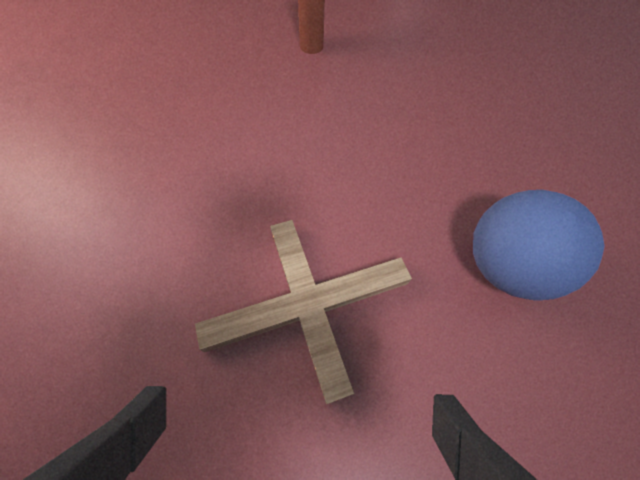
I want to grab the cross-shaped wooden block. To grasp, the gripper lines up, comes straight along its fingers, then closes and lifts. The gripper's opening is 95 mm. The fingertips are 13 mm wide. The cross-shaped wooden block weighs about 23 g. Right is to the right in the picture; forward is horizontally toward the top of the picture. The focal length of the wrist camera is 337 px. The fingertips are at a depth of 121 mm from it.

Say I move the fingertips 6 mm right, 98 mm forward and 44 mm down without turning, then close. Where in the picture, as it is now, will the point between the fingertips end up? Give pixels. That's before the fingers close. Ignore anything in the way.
(316, 230)

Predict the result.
The fingers miss it, and close on air.

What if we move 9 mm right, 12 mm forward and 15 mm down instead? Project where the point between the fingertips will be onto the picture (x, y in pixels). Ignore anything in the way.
(322, 379)

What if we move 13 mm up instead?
(298, 411)
